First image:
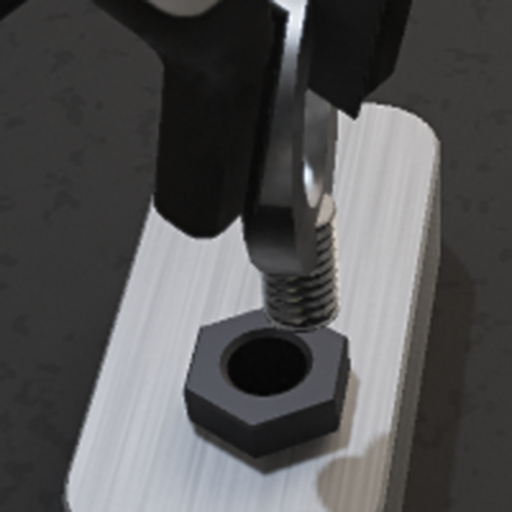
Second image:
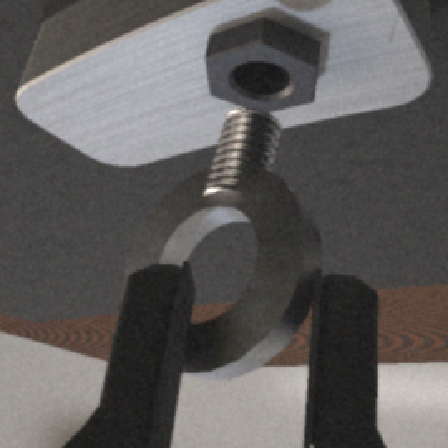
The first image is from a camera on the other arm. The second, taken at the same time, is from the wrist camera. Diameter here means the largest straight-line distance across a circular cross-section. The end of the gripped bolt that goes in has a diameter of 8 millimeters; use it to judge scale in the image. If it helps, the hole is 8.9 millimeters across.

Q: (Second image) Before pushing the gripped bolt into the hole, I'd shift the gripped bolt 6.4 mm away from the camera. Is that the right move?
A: Not yet. Swing the gripped bolt's back end 7° right and 4° towards the camera, pivoting on its tip. Then make that move, and push it straight in.
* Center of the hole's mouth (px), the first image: (266, 361)
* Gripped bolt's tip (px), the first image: (301, 310)
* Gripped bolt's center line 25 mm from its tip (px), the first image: (289, 85)
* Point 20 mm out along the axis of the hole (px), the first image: (247, 221)
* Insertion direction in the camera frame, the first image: [0.02, 0.57, 0.82]
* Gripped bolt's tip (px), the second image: (254, 121)
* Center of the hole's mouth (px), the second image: (261, 81)
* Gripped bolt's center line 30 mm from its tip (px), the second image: (199, 337)
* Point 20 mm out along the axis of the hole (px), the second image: (246, 195)
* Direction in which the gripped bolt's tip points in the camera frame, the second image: [0.20, -0.97, 0.15]
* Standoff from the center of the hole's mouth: 11.7 mm
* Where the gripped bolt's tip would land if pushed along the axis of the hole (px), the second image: (263, 56)
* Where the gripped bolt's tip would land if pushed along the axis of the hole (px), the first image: (309, 389)
